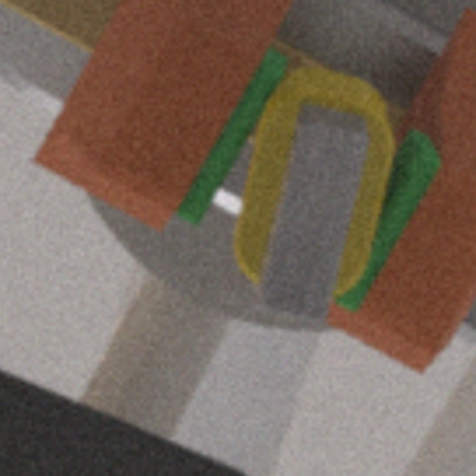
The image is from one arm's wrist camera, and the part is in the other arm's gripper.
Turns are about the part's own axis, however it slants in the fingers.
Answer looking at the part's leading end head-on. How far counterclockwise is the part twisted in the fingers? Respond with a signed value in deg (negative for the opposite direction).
16
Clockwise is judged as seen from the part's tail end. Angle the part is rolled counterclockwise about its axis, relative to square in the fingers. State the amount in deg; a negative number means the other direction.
-16
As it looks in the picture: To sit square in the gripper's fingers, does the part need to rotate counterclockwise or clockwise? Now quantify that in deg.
clockwise, 16°
